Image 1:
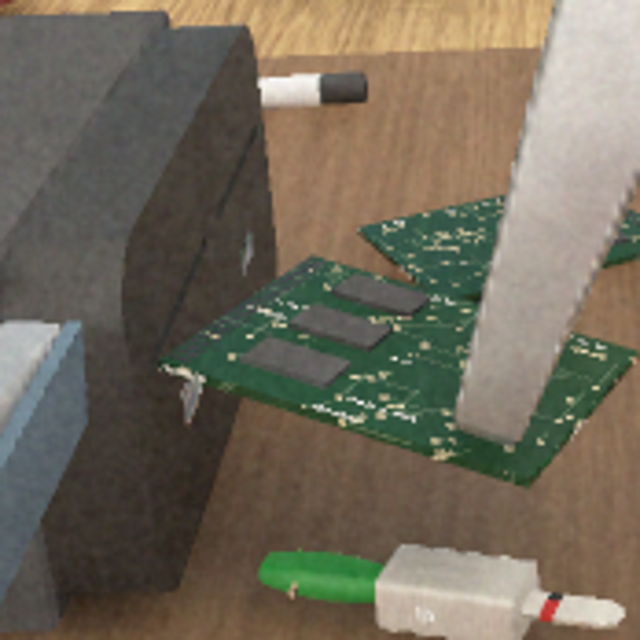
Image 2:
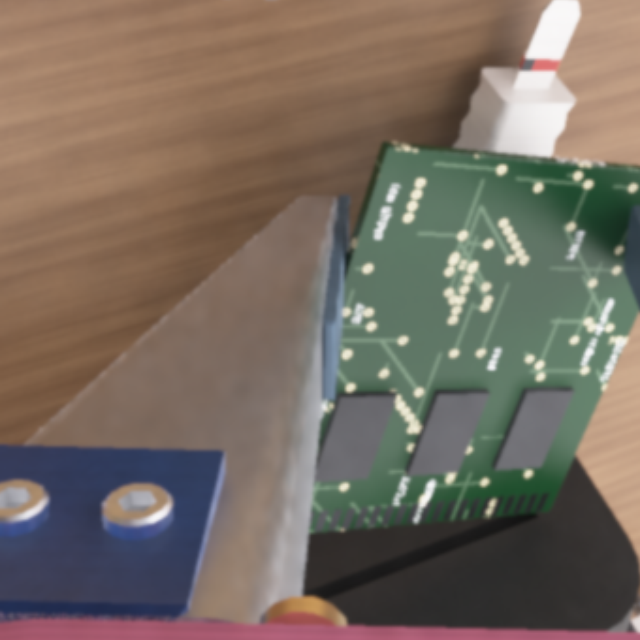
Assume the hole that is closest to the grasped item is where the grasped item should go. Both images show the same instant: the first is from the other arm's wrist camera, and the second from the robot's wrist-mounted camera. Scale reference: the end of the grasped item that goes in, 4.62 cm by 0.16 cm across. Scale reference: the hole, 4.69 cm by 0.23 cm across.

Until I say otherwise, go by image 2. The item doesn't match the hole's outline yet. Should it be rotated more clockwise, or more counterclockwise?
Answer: It should be rotated more counterclockwise.

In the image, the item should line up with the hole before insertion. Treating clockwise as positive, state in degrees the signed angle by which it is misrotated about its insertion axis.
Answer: +2°

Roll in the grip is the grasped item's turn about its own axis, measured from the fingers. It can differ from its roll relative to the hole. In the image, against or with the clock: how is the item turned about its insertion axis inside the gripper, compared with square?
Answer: against the clock

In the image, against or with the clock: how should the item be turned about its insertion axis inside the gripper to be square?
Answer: with the clock

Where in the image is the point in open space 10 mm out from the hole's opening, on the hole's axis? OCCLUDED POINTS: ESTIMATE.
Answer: [393, 528]

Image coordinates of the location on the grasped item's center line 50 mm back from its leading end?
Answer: [532, 212]

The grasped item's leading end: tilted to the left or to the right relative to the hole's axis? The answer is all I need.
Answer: left

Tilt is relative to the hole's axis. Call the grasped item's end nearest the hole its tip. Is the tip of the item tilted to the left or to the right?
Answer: The tip is tilted to the left.

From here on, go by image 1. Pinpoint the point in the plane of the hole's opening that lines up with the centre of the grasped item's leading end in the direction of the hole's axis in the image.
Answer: [176, 309]

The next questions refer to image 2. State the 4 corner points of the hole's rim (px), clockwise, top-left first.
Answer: [233, 619], [531, 505], [538, 517], [238, 633]

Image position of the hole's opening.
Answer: [391, 566]

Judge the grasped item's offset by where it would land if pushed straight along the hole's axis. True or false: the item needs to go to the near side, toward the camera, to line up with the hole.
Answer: True

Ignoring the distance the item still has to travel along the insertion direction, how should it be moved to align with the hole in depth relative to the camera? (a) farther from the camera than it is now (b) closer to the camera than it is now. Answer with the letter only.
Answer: b

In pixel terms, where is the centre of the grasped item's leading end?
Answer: [412, 520]

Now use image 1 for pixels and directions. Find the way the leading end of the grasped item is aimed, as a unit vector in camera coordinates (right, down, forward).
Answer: [-0.92, -0.27, 0.29]

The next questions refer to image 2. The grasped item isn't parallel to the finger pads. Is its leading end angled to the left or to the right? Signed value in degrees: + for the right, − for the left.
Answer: -15

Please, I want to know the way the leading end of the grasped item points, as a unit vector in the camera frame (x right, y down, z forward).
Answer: [-0.29, 0.86, 0.41]

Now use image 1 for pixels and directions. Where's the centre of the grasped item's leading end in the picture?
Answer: [239, 308]

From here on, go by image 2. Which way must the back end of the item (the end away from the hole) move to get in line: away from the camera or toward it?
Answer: Toward it

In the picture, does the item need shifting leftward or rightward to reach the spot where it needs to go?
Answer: It needs shifting leftward.

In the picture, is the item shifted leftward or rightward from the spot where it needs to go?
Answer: It's shifted rightward.

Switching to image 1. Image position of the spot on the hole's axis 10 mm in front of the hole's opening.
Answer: [244, 297]

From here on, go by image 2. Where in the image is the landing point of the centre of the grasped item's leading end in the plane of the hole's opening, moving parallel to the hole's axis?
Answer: [410, 556]

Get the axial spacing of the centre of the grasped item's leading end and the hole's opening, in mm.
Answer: 9.6 mm

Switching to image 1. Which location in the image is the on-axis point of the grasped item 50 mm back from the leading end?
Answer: [540, 400]

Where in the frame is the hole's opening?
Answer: [180, 299]

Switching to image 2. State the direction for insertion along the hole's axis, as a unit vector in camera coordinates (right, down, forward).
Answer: [-0.04, 0.73, 0.69]

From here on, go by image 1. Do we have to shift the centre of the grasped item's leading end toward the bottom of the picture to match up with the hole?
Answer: no

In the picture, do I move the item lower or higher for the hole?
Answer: Move it higher in the picture.

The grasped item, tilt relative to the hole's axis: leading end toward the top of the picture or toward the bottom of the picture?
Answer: up
